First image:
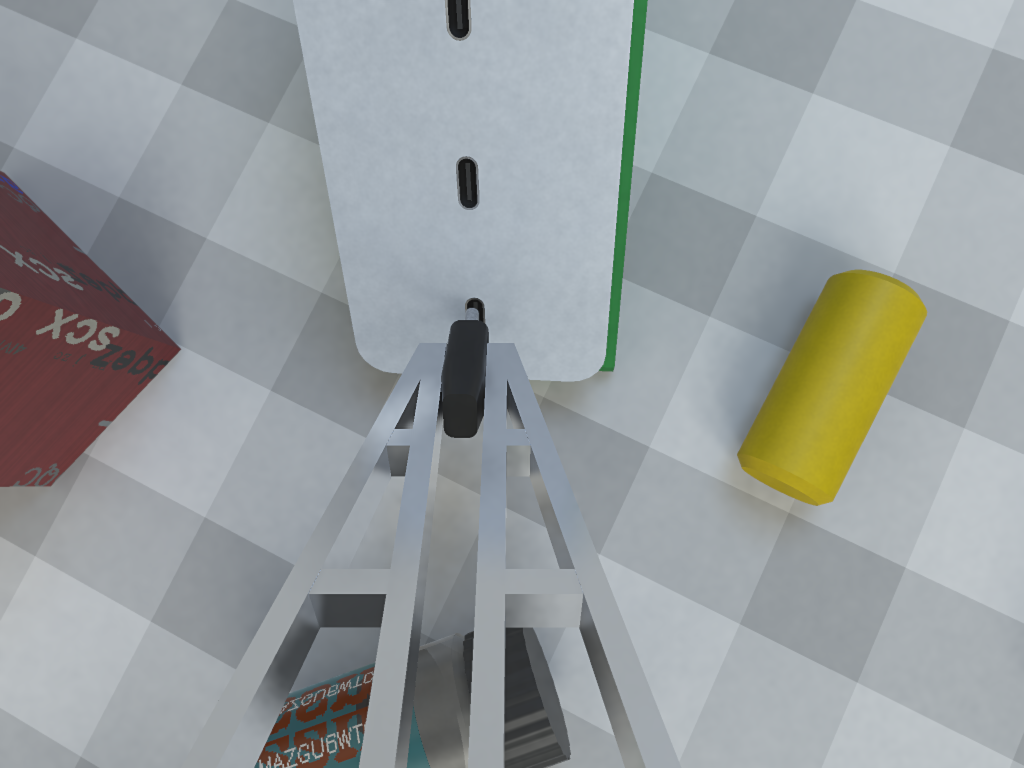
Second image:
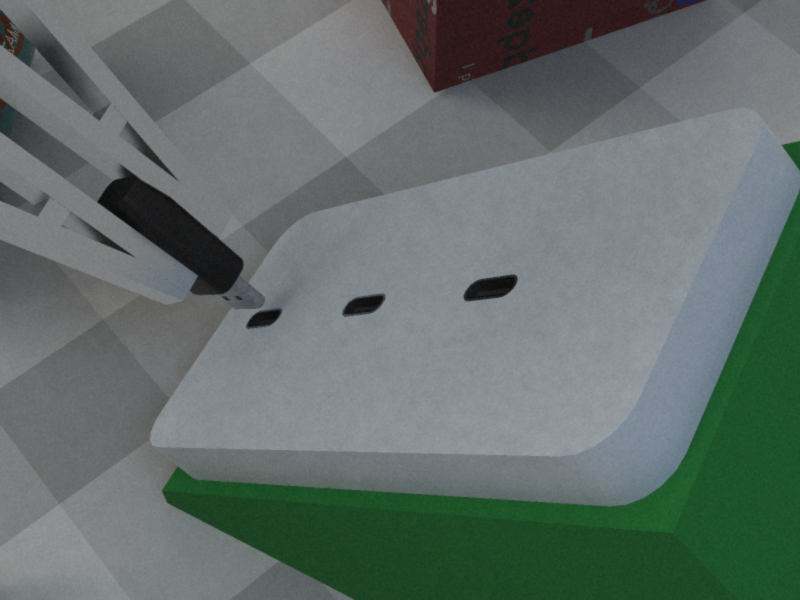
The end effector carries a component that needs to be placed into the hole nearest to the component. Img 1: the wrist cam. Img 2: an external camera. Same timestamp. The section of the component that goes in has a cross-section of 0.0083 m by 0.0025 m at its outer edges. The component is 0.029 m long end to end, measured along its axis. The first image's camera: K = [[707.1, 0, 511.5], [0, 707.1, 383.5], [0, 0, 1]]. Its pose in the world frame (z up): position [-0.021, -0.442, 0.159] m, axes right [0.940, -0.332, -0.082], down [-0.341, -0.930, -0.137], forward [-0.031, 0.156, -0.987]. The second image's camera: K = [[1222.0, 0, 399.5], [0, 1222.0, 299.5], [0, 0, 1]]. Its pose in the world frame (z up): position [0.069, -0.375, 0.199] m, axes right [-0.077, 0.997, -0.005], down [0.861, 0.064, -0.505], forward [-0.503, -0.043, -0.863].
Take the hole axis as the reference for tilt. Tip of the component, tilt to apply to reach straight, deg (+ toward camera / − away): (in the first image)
6°
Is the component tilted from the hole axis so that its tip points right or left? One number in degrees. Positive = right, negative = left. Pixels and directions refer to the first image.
-3
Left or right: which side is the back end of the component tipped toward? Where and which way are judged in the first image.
Right
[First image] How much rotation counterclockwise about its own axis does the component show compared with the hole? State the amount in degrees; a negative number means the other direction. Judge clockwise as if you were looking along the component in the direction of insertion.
-1
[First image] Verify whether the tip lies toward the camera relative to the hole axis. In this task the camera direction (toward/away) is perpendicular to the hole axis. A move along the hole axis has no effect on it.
yes
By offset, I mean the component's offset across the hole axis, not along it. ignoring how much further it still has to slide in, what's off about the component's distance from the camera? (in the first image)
it's too close
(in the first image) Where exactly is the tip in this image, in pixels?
[472, 326]
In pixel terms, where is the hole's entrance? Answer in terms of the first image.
[475, 318]
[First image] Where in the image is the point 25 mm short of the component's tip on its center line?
[462, 400]
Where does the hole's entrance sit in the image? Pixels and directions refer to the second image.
[264, 318]
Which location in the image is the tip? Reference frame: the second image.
[250, 303]
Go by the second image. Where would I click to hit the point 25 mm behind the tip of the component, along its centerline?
[136, 209]
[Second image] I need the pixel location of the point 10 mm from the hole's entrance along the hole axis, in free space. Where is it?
[221, 279]
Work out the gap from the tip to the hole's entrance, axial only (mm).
4 mm
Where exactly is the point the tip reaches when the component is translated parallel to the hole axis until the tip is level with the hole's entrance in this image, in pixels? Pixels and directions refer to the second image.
[266, 318]
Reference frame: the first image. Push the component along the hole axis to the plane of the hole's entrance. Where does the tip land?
[475, 315]
